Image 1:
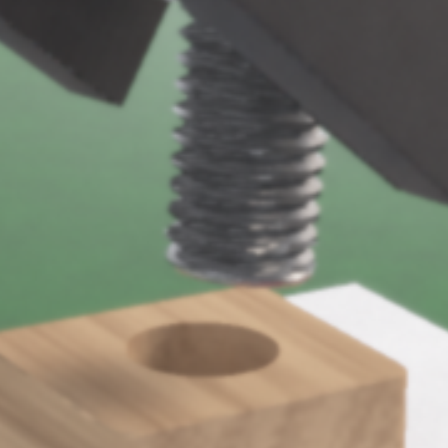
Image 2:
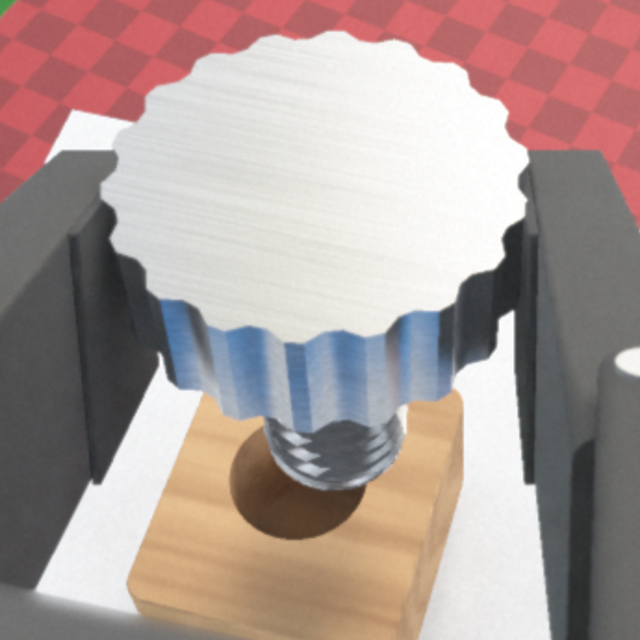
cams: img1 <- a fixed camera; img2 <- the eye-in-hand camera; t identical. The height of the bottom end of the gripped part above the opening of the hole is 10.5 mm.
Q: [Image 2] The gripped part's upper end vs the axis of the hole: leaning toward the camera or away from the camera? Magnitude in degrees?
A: away, 5 deg

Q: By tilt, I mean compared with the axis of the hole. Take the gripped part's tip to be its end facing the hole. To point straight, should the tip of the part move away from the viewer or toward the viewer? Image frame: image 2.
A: away

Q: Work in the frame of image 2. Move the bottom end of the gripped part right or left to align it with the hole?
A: left

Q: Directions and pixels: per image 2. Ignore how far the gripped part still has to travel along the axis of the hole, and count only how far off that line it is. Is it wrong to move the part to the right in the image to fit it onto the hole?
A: Yes

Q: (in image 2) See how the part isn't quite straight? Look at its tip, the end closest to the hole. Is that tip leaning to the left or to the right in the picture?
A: Left
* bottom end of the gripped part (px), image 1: (239, 267)
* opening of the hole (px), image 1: (203, 348)
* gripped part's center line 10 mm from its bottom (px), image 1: (247, 173)
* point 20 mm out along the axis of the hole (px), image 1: (200, 167)
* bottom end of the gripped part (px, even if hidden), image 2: (336, 433)
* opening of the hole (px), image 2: (298, 475)
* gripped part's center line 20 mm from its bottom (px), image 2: (328, 325)
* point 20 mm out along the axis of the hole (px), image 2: (281, 393)
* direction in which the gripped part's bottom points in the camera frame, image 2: [-0.02, 0.63, 0.77]
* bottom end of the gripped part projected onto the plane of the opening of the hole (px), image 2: (342, 474)
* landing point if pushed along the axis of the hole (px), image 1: (240, 361)

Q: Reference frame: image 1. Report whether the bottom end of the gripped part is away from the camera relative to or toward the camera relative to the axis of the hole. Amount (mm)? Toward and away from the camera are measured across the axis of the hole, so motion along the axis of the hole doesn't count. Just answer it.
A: toward, 3 mm

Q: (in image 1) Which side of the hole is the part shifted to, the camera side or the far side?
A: The camera side, 3 mm.
